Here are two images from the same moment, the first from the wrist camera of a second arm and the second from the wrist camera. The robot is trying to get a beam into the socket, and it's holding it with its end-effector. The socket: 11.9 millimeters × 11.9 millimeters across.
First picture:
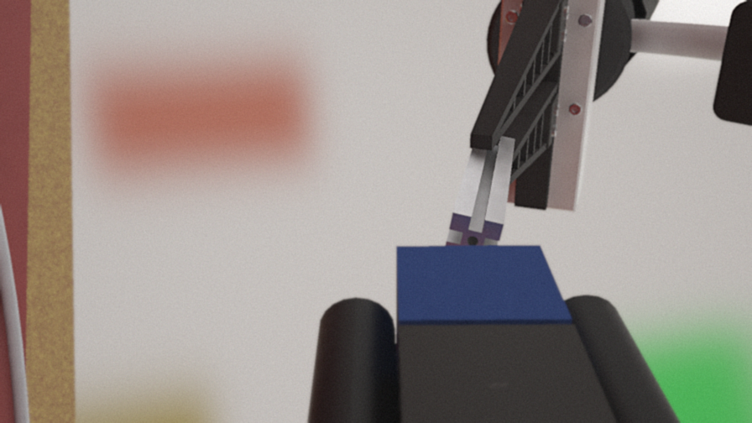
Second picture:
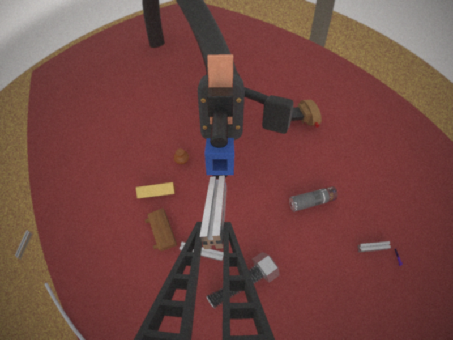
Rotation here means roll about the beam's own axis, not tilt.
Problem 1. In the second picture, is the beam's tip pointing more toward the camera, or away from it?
Away
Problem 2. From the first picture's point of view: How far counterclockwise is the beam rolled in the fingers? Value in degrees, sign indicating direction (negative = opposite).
-9
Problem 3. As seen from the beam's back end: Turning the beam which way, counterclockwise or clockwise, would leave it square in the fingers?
Clockwise
